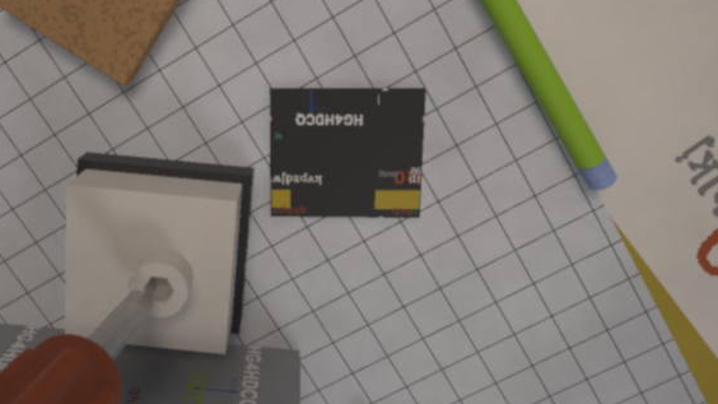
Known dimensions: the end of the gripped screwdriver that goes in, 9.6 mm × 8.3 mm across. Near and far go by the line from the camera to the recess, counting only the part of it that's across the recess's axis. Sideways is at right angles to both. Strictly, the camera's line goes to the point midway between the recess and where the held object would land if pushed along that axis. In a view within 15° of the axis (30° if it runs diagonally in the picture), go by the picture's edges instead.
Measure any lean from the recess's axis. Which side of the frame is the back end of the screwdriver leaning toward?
Left
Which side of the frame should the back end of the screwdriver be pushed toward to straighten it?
Right
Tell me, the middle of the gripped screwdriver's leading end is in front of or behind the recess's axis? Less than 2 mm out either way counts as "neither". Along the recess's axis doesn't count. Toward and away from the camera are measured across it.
behind
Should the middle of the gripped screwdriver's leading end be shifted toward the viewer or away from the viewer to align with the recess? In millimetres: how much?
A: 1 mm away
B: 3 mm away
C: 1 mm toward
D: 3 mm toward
D
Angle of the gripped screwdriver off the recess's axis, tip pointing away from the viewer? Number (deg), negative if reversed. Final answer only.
4.3
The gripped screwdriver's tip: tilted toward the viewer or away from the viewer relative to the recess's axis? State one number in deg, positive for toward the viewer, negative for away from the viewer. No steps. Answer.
-4.3
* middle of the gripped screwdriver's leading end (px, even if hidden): [140, 301]
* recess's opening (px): [157, 290]
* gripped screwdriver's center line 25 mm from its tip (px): [109, 338]
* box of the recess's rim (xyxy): [143, 278, 171, 303]
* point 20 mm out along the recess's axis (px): [141, 324]
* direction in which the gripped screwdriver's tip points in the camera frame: [0.11, -0.08, 0.99]
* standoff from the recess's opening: 5 mm
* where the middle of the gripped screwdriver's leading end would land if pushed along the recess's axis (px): [144, 294]
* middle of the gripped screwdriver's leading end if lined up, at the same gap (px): [154, 298]
